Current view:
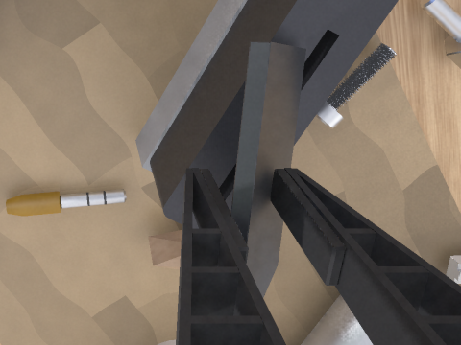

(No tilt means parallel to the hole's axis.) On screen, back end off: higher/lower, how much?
Higher, 13°

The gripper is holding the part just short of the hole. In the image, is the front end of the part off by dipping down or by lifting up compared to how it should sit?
down

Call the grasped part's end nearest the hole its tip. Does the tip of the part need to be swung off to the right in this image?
No.

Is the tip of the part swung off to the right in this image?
Yes.

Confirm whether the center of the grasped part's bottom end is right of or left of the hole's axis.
right

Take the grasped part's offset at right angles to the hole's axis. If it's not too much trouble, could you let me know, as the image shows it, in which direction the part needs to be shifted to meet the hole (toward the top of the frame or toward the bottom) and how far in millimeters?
Toward the top of the frame, 6.5 mm

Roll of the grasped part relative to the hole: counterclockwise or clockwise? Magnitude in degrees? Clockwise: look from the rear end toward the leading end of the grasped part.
27° counterclockwise

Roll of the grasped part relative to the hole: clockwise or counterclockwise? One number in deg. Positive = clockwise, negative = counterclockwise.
-27
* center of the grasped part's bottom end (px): (285, 160)
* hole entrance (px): (267, 128)
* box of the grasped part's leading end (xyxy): [265, 48, 306, 265]
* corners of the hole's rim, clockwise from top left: (327, 28), (339, 35), (215, 214), (204, 209)
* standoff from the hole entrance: 9.9 mm
